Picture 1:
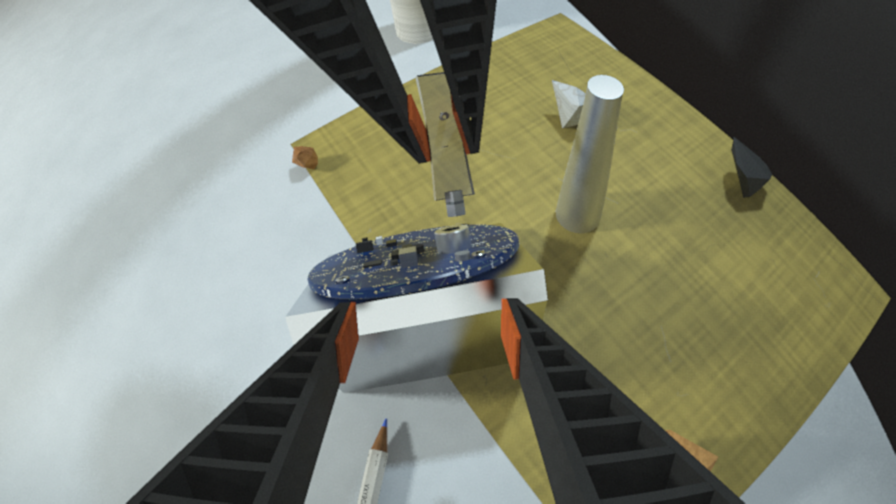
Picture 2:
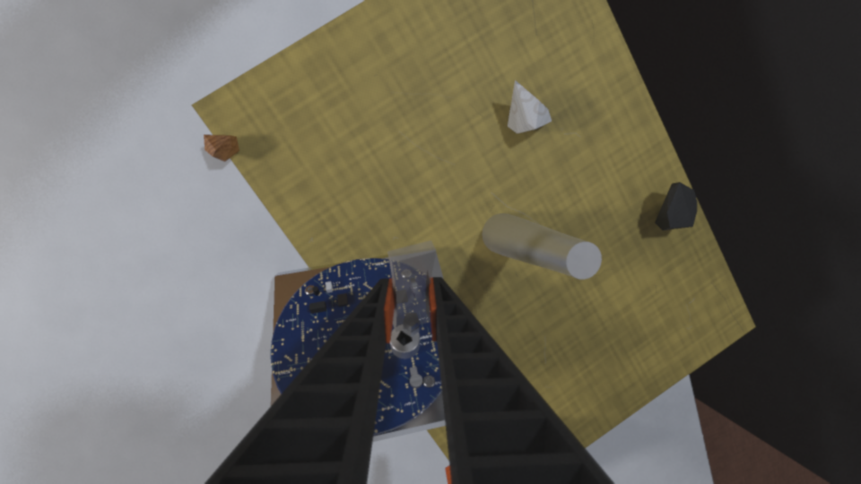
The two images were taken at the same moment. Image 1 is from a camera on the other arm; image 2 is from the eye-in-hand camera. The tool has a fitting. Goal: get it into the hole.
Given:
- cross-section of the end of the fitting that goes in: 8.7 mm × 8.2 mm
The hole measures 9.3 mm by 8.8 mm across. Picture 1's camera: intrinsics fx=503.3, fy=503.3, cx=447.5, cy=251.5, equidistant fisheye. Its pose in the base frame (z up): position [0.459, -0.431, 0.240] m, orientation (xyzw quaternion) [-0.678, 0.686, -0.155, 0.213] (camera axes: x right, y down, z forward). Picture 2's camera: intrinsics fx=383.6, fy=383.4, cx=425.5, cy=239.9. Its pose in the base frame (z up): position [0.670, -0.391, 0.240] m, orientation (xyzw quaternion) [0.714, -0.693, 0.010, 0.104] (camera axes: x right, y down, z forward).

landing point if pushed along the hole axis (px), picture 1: [459, 227]
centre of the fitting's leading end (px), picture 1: [457, 215]
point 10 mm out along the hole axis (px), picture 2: [404, 330]
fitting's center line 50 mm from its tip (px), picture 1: [441, 111]
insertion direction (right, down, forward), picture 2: [-0.01, 0.61, 0.79]
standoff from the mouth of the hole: 5.8 mm

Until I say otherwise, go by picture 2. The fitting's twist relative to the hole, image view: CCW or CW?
CCW

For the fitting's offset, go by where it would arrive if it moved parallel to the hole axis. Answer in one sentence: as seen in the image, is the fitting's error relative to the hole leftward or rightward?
Its error is rightward.

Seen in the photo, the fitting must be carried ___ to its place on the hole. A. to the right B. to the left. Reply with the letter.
B
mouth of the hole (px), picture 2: [404, 337]
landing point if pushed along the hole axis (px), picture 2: [411, 334]
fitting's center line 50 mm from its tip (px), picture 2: [411, 276]

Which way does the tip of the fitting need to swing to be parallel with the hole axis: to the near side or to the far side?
far side

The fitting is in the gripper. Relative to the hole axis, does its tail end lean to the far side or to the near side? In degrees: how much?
far side, 3°

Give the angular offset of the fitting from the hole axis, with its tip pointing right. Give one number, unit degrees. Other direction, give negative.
-1

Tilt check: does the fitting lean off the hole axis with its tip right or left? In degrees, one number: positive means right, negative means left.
-1
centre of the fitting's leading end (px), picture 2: [411, 329]
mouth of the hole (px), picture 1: [451, 229]
